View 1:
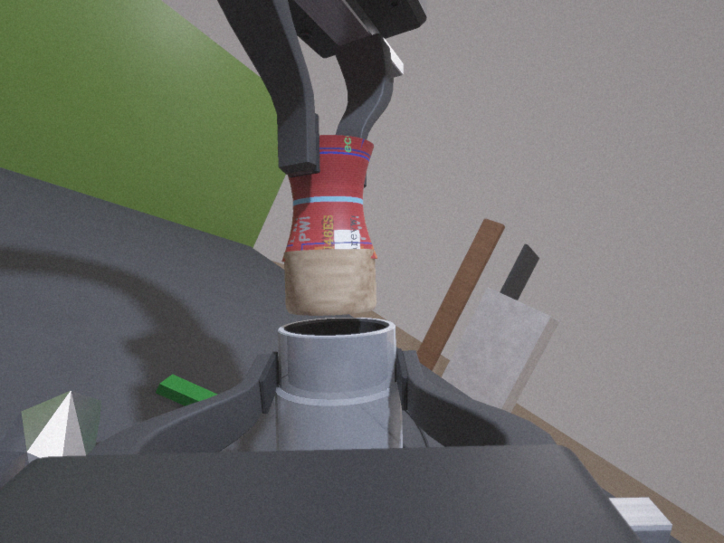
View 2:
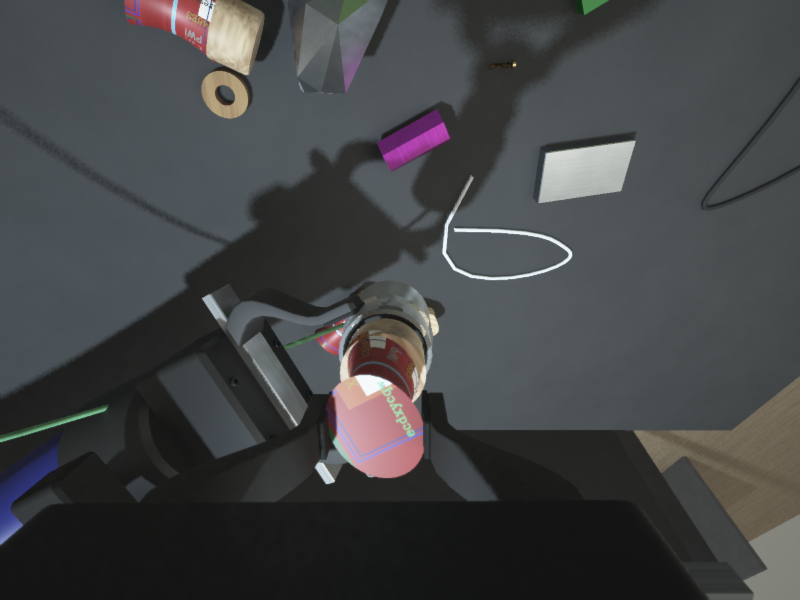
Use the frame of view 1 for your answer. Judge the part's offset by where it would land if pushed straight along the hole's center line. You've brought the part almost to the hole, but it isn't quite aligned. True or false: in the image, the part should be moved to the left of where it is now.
False
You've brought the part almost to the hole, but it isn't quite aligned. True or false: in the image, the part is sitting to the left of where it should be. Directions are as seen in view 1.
True
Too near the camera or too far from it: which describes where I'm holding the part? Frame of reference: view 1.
Too far from it.
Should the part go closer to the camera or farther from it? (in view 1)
Closer
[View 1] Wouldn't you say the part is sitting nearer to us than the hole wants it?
No
